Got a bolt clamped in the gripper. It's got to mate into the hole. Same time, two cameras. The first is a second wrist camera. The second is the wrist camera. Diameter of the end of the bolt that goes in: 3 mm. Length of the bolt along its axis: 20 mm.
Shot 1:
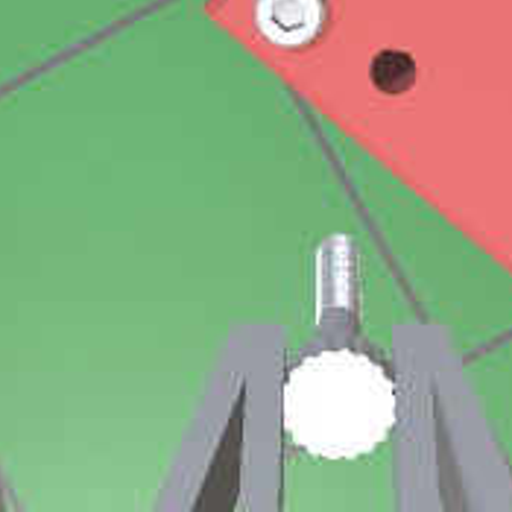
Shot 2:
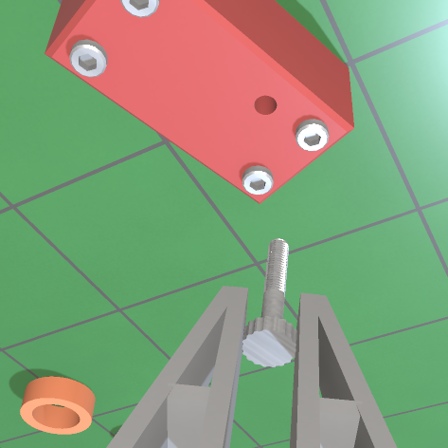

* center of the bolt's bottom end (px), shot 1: (338, 252)
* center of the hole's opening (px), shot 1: (393, 71)
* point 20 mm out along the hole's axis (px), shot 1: (382, 149)
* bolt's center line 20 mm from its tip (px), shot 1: (338, 404)
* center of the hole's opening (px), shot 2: (265, 105)
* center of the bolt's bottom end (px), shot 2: (278, 245)
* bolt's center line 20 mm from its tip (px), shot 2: (269, 348)
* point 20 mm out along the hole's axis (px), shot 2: (263, 181)
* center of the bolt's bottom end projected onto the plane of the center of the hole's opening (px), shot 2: (279, 96)
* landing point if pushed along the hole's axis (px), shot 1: (366, 94)

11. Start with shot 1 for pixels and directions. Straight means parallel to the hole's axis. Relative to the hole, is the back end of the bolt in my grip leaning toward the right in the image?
Yes

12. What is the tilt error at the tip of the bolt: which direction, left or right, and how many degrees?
Left, 5°

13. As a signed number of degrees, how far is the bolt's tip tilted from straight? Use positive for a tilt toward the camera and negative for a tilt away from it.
+5°

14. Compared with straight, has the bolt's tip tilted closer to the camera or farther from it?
Closer to the camera.

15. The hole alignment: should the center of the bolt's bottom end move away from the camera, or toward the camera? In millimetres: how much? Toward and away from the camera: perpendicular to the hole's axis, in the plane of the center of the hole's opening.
toward, 2.4 mm

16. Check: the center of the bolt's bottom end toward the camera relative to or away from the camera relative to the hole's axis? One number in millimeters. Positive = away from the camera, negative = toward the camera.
2.4

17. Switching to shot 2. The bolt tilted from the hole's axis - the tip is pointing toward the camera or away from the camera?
away

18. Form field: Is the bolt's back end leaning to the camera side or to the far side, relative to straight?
The back end leans 5° to the camera side.
